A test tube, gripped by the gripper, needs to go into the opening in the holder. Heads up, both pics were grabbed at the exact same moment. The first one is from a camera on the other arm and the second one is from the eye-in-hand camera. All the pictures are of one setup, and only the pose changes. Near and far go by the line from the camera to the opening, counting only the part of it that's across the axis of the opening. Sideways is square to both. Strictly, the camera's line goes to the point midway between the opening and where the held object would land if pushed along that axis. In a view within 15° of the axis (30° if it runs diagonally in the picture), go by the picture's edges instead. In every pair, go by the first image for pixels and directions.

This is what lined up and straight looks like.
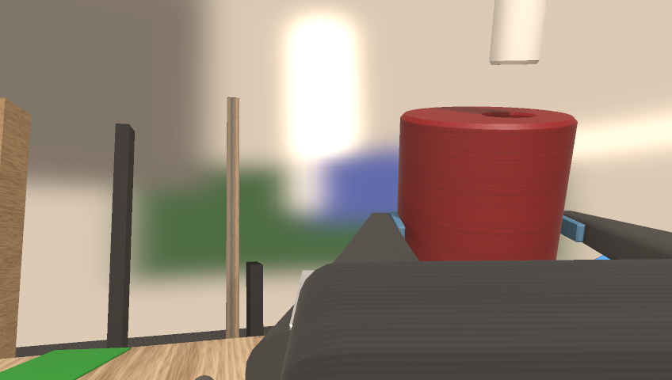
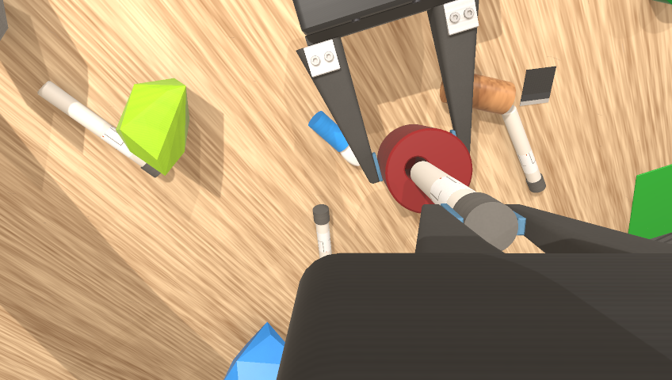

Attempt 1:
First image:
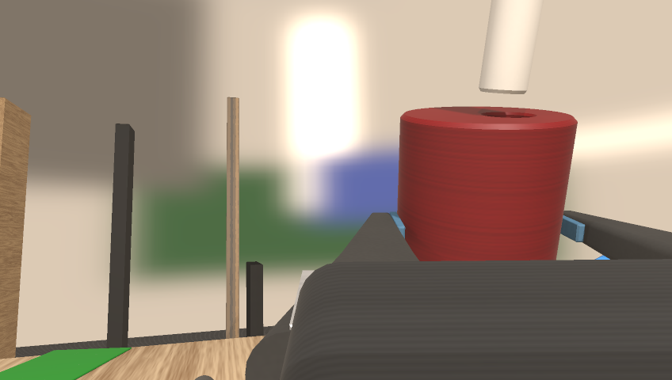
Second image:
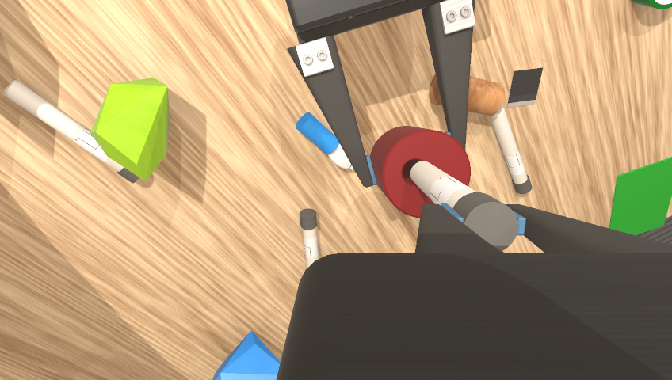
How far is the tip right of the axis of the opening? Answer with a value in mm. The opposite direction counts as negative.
-2.3
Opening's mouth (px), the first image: [508, 114]
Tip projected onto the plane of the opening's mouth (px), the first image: [499, 114]
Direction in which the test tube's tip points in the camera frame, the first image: [-0.04, 0.95, 0.30]

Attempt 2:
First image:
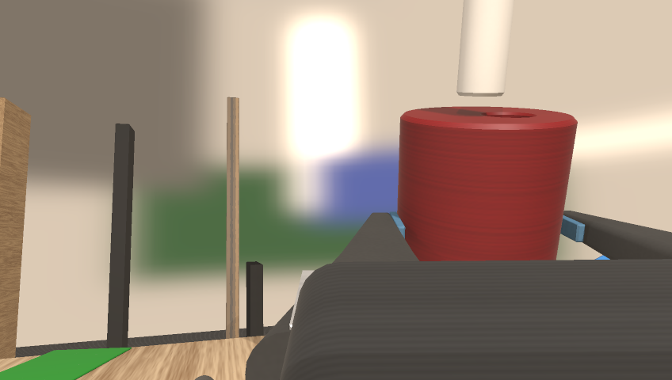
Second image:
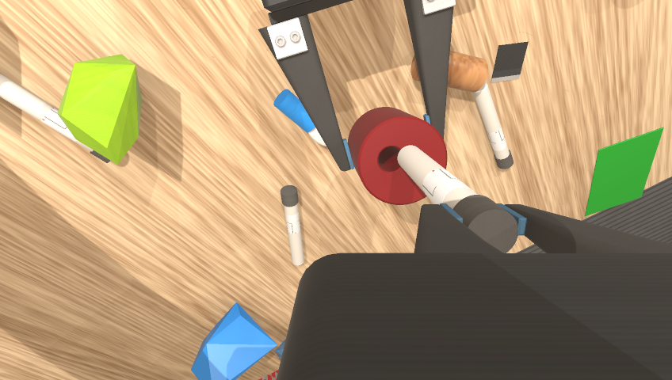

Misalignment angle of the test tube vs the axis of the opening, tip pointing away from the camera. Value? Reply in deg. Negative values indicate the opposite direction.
-1

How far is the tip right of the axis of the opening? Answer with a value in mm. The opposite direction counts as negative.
-8.2
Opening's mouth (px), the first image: [508, 114]
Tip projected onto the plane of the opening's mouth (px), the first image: [478, 115]
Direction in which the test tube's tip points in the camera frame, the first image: [0.00, 0.96, 0.28]
